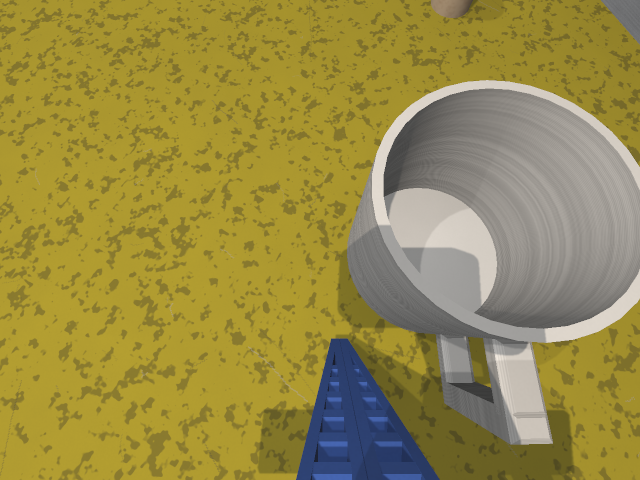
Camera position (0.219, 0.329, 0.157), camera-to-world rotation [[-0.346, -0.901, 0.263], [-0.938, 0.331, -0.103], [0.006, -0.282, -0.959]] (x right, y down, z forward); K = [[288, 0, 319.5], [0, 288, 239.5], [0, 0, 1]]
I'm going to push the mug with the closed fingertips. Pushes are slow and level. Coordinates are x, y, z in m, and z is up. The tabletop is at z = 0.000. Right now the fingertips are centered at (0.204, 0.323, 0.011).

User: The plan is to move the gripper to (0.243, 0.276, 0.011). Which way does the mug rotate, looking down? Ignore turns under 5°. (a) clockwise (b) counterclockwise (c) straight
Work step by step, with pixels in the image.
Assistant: The push goes from (339, 350) to (396, 244).
In the image, it goes mostly up.
The center of mass is at (448, 249). Projected to the push's height, it's at (431, 259).
The push's line passes left of the center of mass.
Pushing up, left of the center of mass, turns it clockwise.
Answer: a

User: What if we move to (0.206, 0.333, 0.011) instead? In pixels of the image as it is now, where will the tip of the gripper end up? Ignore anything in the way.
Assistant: (319, 354)

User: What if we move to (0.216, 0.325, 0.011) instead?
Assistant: (328, 328)

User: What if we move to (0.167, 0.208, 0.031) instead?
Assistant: (634, 342)

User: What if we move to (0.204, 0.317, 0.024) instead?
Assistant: (354, 347)
